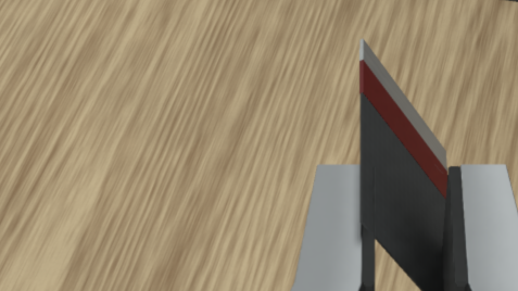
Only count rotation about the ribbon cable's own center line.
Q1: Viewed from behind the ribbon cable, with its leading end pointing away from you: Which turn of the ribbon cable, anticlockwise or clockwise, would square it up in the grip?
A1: clockwise
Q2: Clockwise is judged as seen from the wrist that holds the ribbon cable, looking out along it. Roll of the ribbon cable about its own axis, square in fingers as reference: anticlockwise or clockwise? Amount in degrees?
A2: 28° anticlockwise
